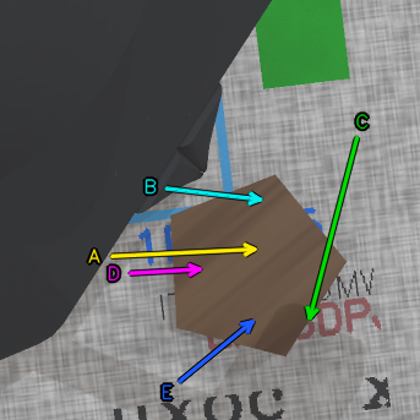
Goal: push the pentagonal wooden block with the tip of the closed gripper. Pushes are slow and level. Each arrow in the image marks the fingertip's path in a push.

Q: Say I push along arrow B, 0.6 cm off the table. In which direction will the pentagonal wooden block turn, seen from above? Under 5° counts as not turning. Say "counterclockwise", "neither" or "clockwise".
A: clockwise
